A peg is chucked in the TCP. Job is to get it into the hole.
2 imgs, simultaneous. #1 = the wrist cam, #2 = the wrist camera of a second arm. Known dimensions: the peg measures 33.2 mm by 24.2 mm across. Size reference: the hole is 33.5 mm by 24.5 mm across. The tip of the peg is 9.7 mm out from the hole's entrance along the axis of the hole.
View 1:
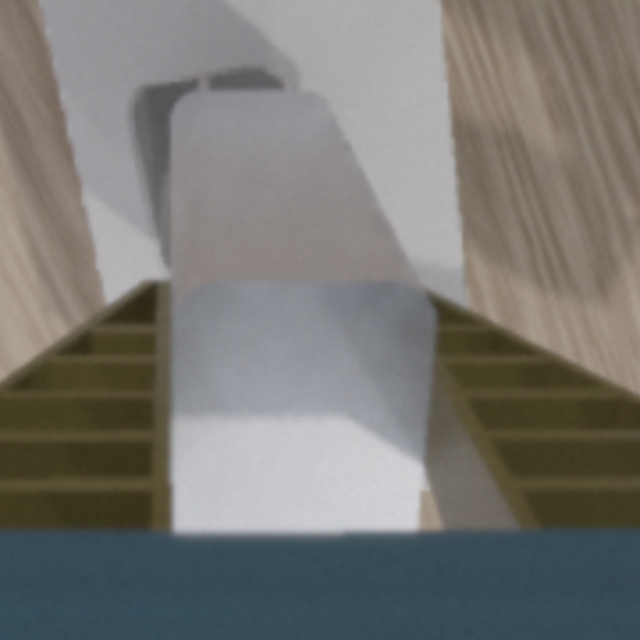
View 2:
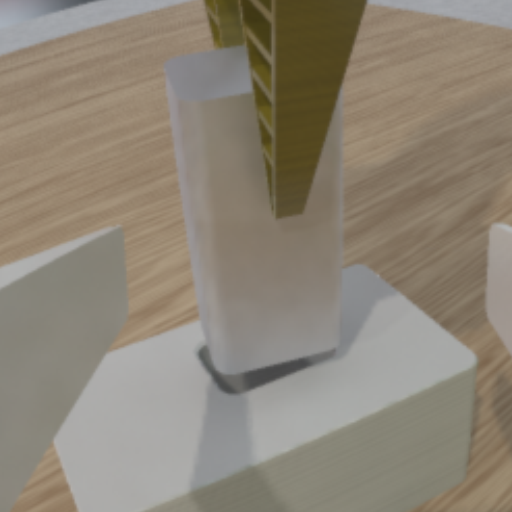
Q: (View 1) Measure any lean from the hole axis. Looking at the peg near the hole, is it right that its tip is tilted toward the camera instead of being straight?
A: No

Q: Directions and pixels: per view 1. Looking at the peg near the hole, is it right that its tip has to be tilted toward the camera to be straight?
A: Yes

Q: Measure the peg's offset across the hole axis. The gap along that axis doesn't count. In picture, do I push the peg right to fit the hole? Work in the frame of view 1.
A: No

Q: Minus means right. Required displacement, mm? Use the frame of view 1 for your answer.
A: 5.0 mm

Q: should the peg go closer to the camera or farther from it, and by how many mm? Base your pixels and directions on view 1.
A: farther from the camera, 1.7 mm

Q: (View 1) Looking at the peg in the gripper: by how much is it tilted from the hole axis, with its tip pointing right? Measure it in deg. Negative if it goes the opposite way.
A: -7.1

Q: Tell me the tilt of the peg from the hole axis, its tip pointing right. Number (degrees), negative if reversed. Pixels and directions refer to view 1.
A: -7.1

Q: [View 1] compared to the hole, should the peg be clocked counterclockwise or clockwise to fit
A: counterclockwise

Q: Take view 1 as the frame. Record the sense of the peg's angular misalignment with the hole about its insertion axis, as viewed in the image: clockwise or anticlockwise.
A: clockwise
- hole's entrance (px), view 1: (220, 180)
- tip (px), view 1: (250, 197)
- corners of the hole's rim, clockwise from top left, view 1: (126, 90), (281, 67), (311, 267), (165, 284)
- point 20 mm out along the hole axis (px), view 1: (209, 224)
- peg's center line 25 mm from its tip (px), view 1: (262, 258)
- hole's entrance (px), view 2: (265, 348)
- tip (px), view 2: (269, 330)
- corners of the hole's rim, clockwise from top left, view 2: (192, 346), (298, 306), (342, 350), (227, 396)
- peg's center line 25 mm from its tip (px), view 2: (263, 252)
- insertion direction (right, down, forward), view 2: [0.07, 0.85, 0.53]
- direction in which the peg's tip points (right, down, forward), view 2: [0.02, 0.78, 0.63]
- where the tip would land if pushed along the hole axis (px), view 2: (273, 359)
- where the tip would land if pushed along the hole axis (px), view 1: (253, 177)

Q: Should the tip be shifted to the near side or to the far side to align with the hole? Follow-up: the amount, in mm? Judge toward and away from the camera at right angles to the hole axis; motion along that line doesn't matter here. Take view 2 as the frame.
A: 5.0 mm to the far side

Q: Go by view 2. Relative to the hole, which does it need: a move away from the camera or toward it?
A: away
